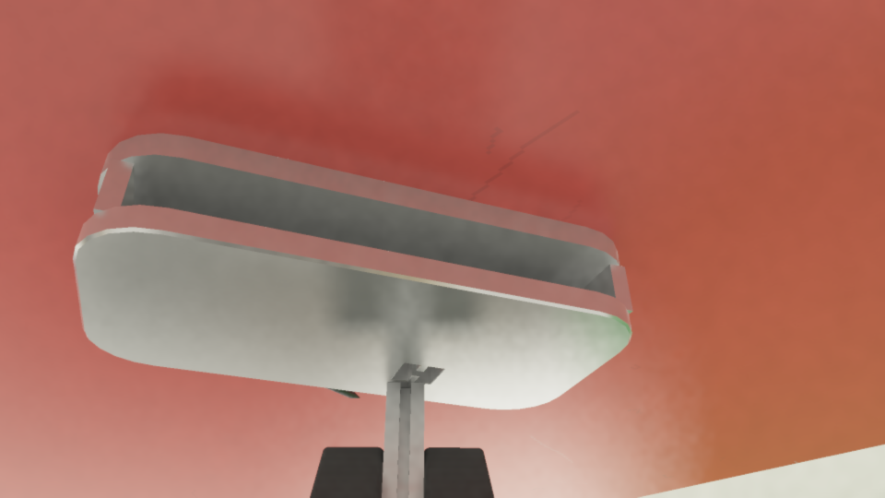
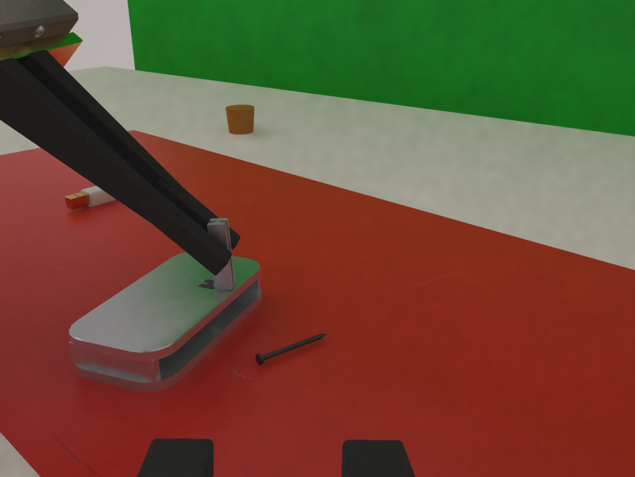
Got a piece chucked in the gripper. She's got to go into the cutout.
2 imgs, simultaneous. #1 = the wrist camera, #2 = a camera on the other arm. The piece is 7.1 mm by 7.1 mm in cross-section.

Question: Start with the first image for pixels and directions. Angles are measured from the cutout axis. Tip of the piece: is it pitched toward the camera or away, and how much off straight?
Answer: Away, 2.4°

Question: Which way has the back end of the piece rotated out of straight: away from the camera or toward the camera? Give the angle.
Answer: Toward the camera, 2.4°

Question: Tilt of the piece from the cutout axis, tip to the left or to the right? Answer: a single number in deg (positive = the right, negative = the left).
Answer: 0.3

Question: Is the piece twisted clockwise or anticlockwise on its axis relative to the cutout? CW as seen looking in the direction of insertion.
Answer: anticlockwise

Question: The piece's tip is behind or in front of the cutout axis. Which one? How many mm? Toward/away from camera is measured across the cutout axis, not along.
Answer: 7 mm behind

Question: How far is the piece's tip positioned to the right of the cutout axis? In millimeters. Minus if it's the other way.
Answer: -2

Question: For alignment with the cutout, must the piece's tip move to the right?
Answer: yes
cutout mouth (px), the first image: (417, 374)
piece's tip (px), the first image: (405, 389)
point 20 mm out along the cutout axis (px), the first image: (416, 485)
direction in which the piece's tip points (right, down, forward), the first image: [-0.01, -0.81, 0.59]
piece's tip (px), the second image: (225, 286)
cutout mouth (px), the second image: (210, 284)
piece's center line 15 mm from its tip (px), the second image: (221, 252)
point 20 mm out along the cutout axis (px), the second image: (206, 239)
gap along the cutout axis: 0 mm
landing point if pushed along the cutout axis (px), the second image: (225, 286)
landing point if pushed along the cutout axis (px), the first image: (405, 388)
